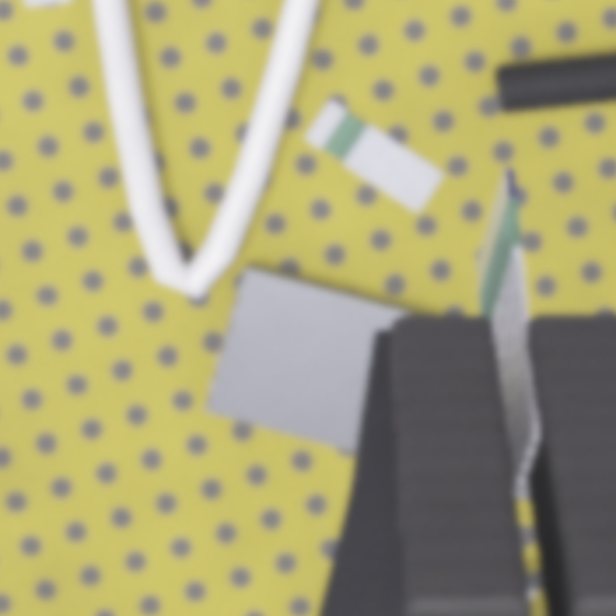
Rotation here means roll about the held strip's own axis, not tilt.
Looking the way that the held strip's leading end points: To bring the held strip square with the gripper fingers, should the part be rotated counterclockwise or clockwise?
counterclockwise

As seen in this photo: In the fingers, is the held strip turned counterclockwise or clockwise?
clockwise

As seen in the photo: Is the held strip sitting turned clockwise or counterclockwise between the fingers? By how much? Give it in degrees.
clockwise, 12.7°
